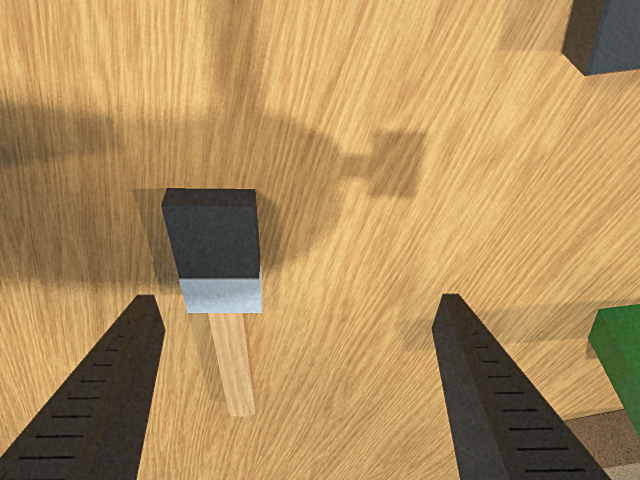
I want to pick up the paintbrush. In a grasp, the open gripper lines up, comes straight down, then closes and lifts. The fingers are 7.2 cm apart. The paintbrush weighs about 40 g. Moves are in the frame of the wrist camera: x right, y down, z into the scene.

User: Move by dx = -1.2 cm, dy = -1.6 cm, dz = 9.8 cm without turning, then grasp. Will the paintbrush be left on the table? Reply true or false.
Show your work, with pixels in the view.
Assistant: Open fingertips: [206, 246] and [360, 246]
Their height above the table: 0.8 cm
Way in: a finger hits the paintbrush at [198, 262].
Answer: true

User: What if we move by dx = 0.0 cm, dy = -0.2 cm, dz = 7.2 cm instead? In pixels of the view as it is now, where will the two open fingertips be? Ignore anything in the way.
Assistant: [219, 281] and [394, 281]

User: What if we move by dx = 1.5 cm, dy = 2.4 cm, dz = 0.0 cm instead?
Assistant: [219, 406] and [494, 403]
